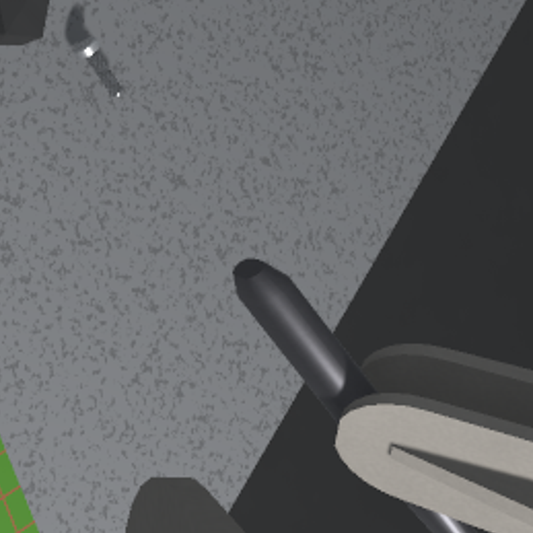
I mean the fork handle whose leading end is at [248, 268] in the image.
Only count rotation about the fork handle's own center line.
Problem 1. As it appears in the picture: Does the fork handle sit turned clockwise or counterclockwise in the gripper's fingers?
Clockwise
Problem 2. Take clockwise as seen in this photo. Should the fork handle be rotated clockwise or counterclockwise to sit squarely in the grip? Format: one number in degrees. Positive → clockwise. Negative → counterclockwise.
-27
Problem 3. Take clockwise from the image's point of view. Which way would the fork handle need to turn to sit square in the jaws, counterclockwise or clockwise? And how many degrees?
Counterclockwise, 27°
